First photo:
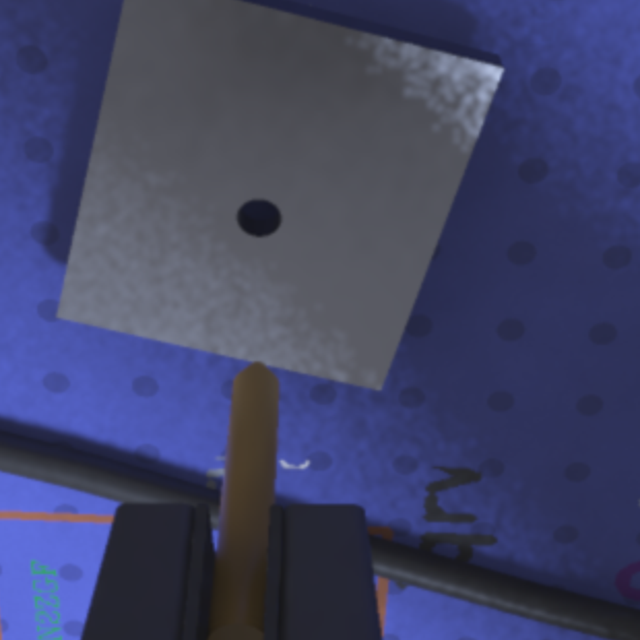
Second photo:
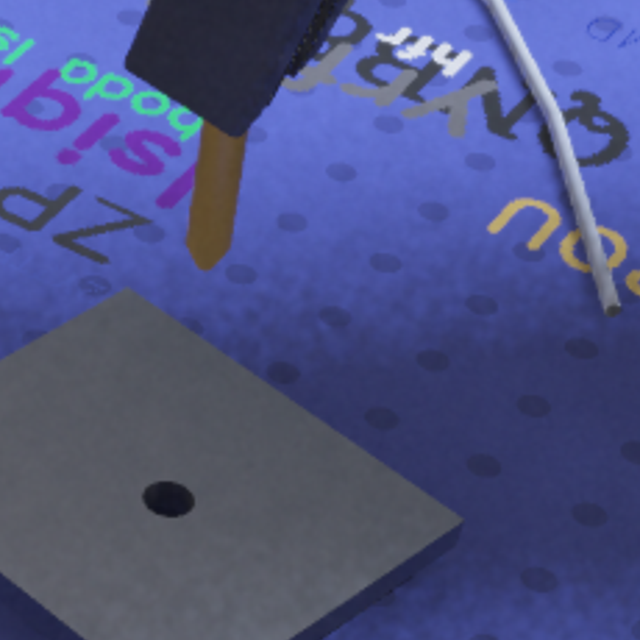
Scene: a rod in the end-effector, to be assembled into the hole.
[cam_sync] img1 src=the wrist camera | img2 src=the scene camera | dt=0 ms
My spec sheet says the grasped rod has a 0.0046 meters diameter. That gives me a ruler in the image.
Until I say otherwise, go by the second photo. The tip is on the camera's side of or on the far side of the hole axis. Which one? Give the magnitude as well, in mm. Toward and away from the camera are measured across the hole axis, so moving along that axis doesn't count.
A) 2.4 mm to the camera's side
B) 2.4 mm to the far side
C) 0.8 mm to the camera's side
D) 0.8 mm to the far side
B

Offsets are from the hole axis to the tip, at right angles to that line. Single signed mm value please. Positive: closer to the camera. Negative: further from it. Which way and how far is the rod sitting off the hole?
-2.4

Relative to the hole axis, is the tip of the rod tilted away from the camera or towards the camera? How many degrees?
2.3° towards

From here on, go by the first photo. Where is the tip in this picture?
(257, 368)

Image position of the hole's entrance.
(259, 218)

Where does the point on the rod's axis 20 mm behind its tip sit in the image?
(246, 519)

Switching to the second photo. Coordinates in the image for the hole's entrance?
(168, 499)

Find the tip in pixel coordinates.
(204, 265)

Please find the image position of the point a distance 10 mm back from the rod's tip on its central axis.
(216, 183)

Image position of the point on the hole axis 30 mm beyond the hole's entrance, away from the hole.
(213, 285)

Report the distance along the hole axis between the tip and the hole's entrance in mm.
30.4 mm

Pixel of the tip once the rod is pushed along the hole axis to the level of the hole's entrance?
(160, 482)

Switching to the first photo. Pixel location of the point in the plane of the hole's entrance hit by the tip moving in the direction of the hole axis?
(273, 205)
